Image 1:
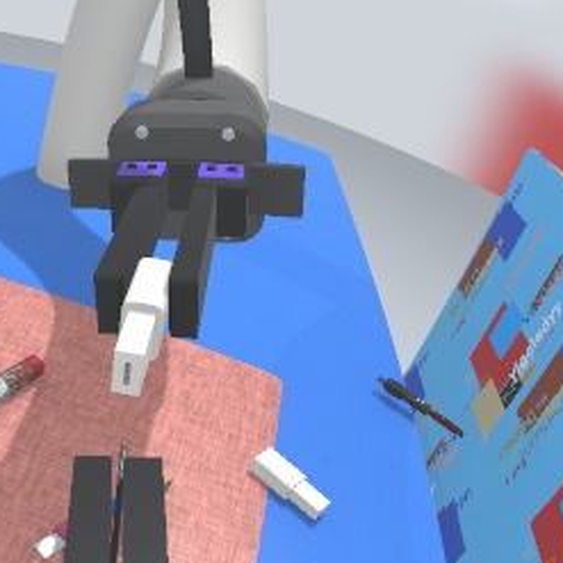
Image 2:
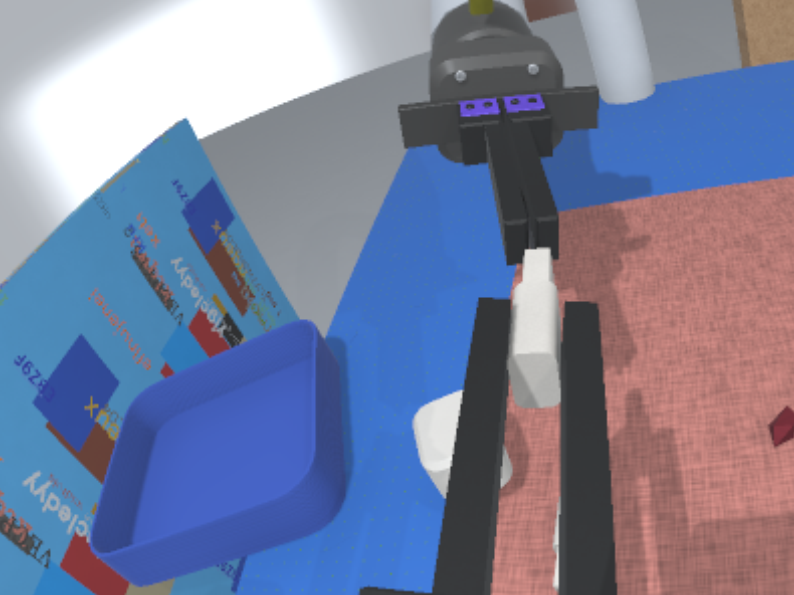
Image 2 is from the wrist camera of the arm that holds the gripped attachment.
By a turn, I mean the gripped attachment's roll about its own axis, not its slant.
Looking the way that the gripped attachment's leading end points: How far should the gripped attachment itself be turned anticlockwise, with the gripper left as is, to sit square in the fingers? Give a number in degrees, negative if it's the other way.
-8

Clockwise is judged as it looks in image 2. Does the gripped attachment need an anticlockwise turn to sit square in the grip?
No
